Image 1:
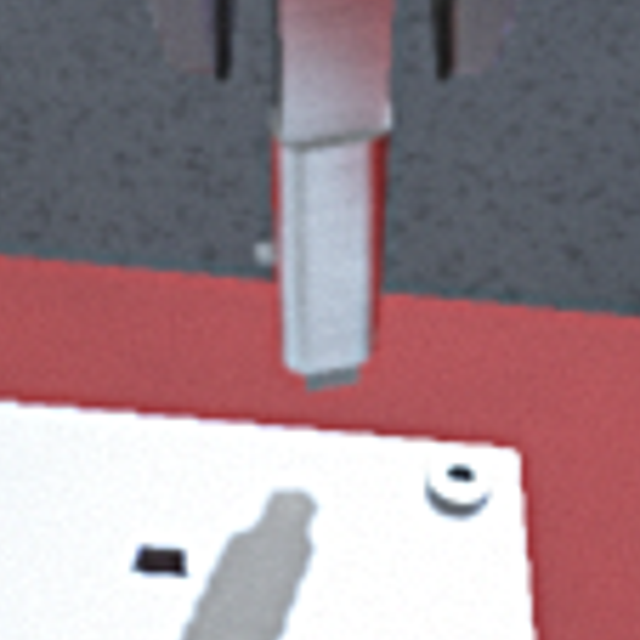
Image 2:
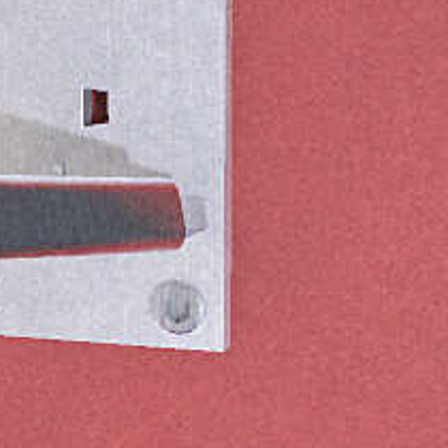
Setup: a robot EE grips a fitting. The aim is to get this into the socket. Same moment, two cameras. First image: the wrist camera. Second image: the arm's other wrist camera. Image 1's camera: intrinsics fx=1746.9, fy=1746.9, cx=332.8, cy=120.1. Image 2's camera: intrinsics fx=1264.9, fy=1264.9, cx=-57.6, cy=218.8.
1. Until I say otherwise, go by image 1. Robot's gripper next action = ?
Tilt the fitting's rear end 4.3 degrees right and 22.0 degrees away from the camera, pivoting on its tip. Roll it 14.9 degrees clockwise, as seen from its rear end. Shift the fitting 13.0 mm left and 15.9 mm toward the camera. Then guide it straight in.
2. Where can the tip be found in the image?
x=328, y=372
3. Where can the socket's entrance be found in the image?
x=161, y=560
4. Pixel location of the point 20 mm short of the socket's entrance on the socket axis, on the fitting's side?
x=173, y=385
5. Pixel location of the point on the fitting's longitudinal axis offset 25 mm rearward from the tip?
x=329, y=229
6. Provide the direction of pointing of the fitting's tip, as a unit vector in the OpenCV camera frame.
[-0.01, 0.57, 0.82]
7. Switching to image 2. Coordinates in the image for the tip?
x=195, y=215
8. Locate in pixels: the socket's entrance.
x=95, y=107
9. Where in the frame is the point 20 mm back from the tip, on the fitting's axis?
x=85, y=216
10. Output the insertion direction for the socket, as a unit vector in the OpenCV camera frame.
[0.44, -0.10, 0.89]
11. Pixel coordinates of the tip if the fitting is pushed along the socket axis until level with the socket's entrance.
x=213, y=208
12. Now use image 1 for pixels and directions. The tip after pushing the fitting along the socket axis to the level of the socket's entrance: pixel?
x=318, y=445
